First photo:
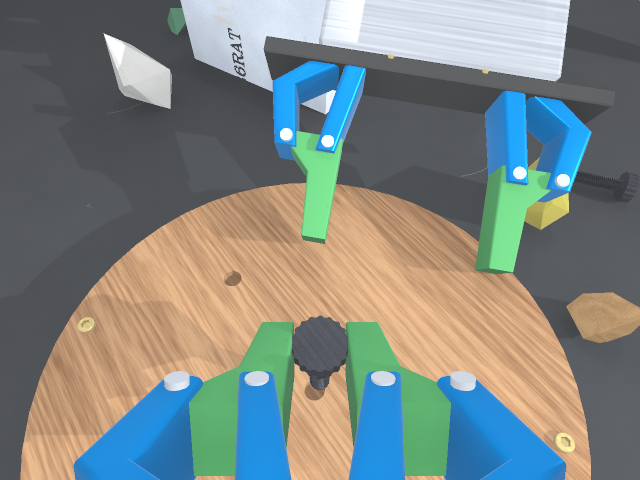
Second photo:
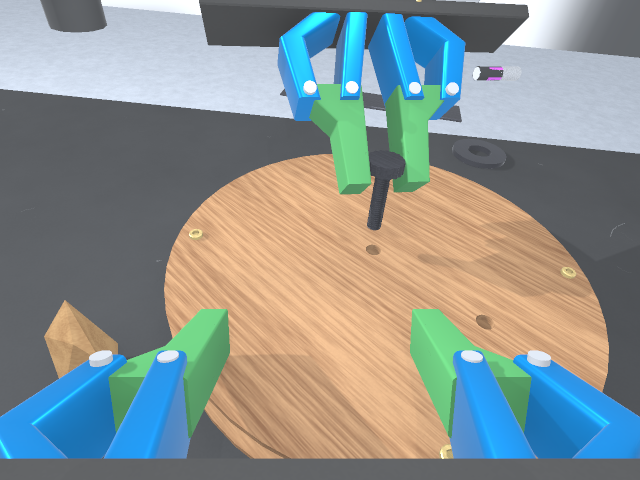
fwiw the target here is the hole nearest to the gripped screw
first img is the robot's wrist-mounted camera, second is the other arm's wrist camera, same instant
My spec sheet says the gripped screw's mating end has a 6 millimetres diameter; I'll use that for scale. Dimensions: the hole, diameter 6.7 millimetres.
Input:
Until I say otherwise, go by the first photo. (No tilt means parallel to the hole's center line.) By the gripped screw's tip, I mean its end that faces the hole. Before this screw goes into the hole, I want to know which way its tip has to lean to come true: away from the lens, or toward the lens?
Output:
Toward the lens
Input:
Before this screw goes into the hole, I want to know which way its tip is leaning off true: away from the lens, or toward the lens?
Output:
Away from the lens
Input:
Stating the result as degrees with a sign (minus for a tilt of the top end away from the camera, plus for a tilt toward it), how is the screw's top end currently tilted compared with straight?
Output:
+2°
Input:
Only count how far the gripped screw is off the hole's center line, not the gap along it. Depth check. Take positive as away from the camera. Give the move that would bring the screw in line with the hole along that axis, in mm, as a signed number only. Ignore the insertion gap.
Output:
+1.1
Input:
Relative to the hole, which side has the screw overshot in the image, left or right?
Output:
Right
